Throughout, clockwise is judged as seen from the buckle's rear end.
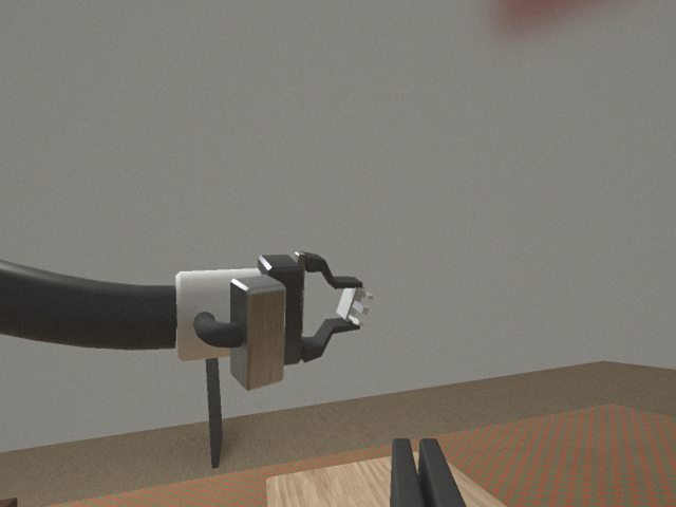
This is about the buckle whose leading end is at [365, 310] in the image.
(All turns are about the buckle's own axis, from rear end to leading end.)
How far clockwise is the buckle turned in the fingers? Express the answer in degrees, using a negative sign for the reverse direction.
-19

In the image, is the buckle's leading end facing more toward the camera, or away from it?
toward
